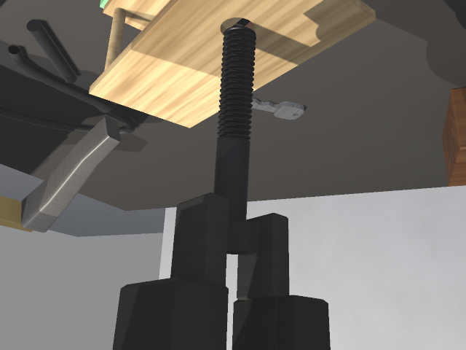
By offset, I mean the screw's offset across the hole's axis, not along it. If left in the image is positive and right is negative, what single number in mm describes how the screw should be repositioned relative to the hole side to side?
+0.7 mm
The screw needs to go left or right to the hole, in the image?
Left
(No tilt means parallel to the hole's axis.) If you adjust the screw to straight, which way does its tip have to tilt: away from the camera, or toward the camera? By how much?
Away from the camera, 11.3 degrees
